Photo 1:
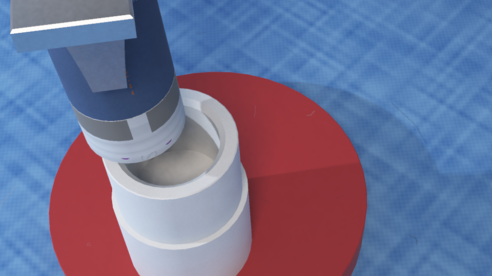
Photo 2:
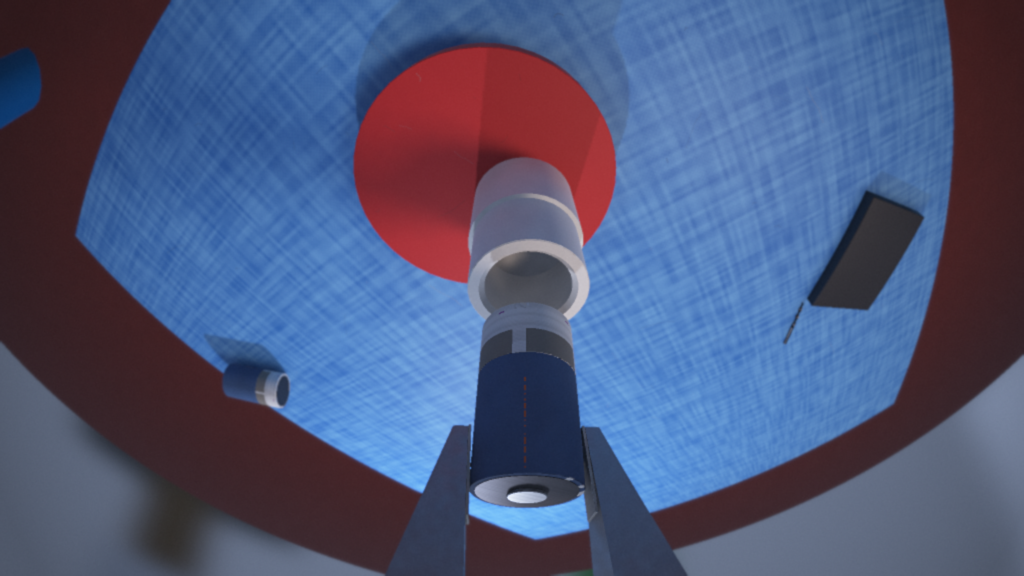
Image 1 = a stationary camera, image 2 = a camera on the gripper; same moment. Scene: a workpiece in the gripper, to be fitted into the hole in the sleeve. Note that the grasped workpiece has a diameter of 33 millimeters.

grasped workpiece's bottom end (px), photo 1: x=135, y=122
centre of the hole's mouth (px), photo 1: x=169, y=140
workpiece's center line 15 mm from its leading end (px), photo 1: x=125, y=92
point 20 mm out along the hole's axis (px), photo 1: x=161, y=103
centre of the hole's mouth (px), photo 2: x=528, y=290
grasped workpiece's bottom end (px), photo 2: x=526, y=333
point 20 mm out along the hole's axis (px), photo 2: x=530, y=329
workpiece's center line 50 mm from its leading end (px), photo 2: x=527, y=459
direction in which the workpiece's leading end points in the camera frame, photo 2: [0.01, -0.67, 0.74]
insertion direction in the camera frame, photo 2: [-0.01, -0.64, 0.77]
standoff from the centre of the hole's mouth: 12.7 mm
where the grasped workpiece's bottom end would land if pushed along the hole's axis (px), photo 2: x=525, y=309
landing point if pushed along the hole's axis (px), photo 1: x=141, y=144
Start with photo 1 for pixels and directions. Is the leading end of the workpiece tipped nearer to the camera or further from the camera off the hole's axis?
nearer
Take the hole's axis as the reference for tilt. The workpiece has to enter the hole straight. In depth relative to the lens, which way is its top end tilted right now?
Away from the lens
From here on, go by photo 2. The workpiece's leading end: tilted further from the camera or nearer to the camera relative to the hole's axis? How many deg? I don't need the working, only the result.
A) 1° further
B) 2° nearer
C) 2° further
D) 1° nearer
B
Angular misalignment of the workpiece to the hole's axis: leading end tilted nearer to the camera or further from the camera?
nearer
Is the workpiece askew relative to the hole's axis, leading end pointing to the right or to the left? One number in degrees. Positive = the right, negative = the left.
2
